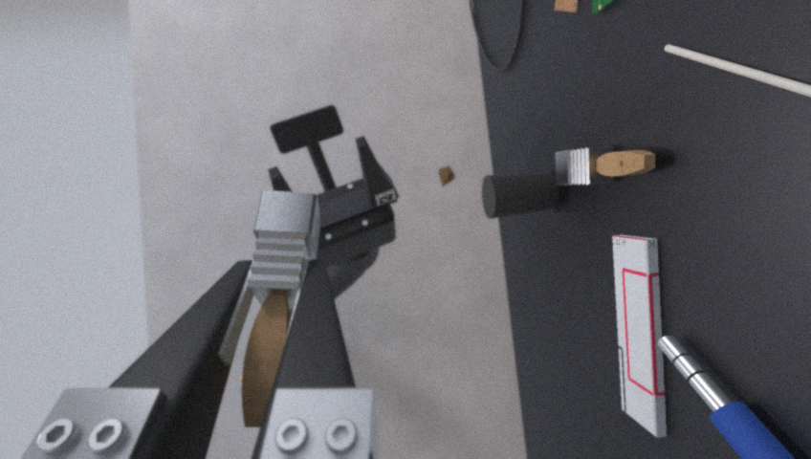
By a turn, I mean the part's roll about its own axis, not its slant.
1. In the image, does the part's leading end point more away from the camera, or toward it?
Away
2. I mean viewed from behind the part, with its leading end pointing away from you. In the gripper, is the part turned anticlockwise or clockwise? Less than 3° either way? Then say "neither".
Clockwise
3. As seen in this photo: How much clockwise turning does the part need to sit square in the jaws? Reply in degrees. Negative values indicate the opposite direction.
-7
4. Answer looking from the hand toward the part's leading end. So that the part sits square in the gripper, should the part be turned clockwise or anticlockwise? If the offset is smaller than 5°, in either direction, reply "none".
Anticlockwise
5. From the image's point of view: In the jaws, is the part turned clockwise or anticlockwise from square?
Clockwise
